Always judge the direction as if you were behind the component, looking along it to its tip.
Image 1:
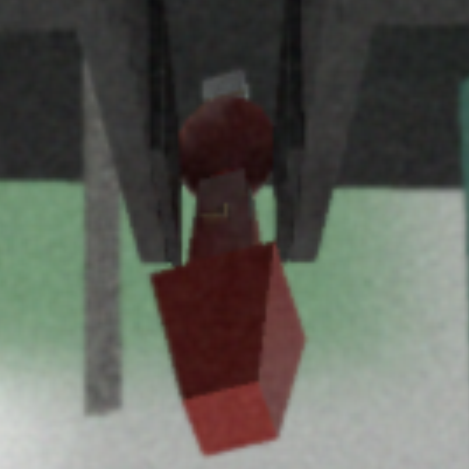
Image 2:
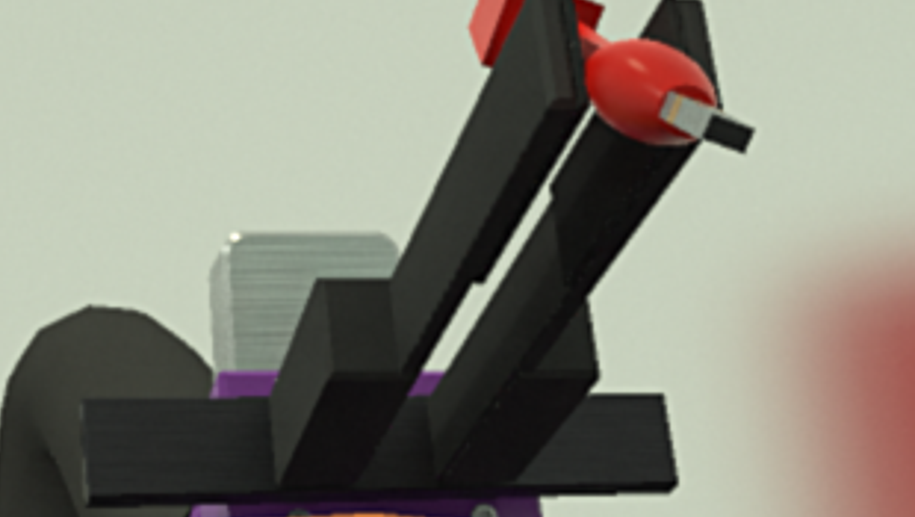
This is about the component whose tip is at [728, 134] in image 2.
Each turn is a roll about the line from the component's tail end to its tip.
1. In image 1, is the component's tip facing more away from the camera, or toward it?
away
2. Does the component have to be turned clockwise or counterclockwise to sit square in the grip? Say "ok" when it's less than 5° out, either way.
clockwise
